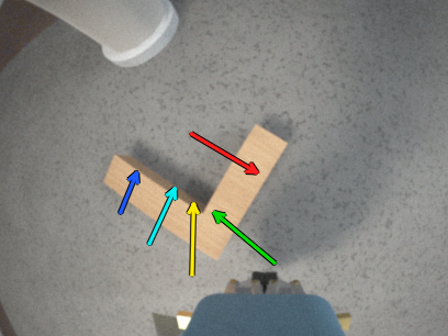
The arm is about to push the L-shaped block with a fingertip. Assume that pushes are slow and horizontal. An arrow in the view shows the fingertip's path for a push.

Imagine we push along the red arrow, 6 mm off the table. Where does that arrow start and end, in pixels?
From (191, 133) to (256, 172)

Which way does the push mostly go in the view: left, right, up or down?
right

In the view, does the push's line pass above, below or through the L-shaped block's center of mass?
Above it

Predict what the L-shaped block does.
It slides, and turns clockwise by about 30° (seen from above).
